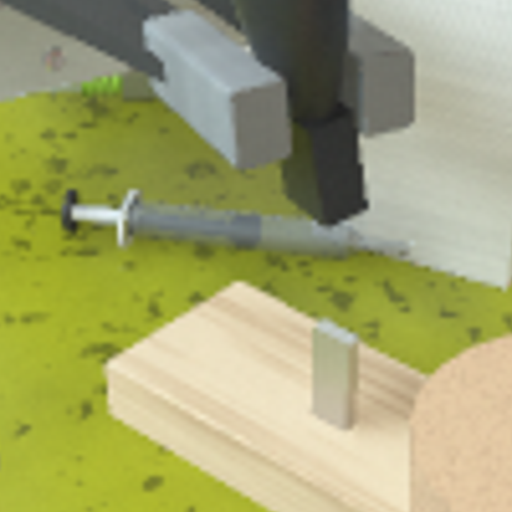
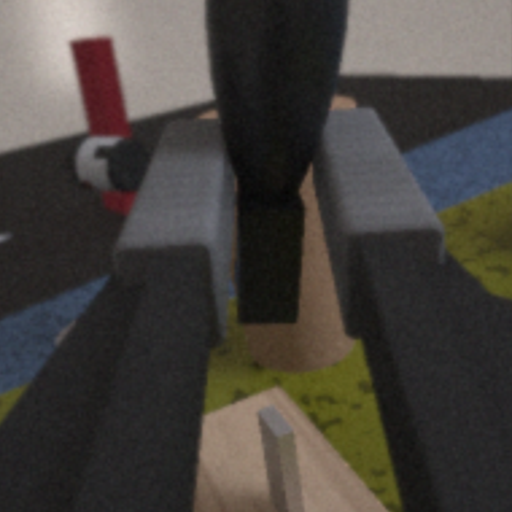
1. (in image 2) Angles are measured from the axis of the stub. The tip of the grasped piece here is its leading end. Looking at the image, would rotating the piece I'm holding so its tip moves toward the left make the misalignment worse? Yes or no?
Yes
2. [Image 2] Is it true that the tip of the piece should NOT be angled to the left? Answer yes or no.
yes
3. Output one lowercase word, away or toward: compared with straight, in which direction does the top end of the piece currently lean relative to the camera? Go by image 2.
toward
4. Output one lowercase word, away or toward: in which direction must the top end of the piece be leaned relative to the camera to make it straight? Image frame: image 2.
away
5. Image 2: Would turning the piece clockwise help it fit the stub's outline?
No.
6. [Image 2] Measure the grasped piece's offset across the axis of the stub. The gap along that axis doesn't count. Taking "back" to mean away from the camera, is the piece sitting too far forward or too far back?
too far forward
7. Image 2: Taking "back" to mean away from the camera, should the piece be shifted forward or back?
back
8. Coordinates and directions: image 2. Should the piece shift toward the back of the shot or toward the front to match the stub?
Toward the back
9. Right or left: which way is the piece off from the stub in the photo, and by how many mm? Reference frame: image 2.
Right, 1.1 mm
